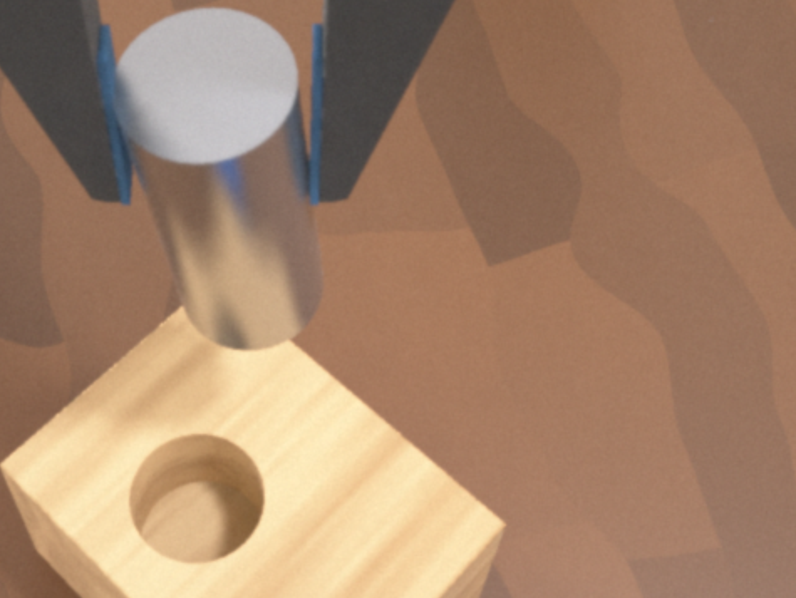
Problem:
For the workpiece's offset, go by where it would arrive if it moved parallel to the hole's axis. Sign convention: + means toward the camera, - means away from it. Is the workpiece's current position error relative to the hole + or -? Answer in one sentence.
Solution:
The error is -.
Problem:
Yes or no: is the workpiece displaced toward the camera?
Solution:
No
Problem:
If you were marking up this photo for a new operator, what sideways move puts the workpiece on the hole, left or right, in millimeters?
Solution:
Left, 13.0 mm
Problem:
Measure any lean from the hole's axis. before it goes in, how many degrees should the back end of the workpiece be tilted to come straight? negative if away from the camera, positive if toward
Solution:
-4°
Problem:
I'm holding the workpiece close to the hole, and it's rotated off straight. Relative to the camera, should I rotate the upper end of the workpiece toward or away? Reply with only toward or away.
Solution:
away
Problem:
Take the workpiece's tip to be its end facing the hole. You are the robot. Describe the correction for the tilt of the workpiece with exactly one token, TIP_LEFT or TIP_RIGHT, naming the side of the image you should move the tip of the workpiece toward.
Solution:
TIP_LEFT
